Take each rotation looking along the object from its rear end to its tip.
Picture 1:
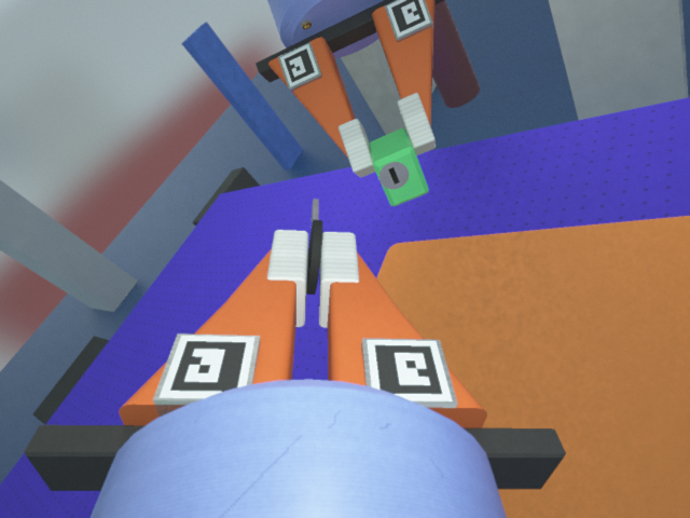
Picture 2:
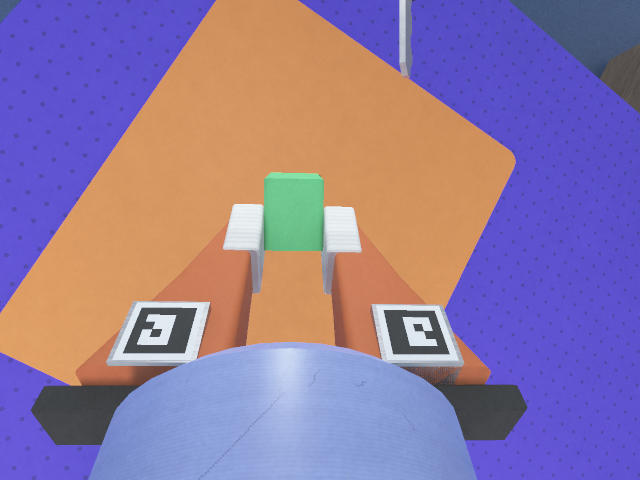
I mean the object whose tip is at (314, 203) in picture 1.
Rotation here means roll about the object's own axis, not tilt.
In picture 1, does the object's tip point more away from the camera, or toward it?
away
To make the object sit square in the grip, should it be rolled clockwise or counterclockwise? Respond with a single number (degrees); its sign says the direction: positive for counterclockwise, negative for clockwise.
5
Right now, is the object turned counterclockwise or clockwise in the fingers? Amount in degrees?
5 deg clockwise
